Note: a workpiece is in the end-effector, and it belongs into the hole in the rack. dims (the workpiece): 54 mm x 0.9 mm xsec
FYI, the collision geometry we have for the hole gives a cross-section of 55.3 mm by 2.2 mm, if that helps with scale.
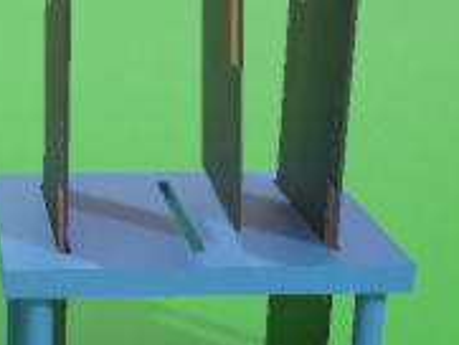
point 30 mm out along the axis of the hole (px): (187, 32)
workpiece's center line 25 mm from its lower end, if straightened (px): (228, 44)
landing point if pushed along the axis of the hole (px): (218, 213)

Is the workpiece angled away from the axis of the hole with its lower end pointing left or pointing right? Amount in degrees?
right, 3 deg

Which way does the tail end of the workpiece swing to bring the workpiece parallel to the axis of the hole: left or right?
right
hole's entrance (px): (179, 214)

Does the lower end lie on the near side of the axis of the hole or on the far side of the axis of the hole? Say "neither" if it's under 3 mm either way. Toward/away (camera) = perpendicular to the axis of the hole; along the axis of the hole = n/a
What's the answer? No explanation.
neither

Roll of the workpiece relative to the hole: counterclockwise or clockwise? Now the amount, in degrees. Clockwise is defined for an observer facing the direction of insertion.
clockwise, 2 deg
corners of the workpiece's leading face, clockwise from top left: (202, 166), (206, 166), (240, 230), (234, 230)
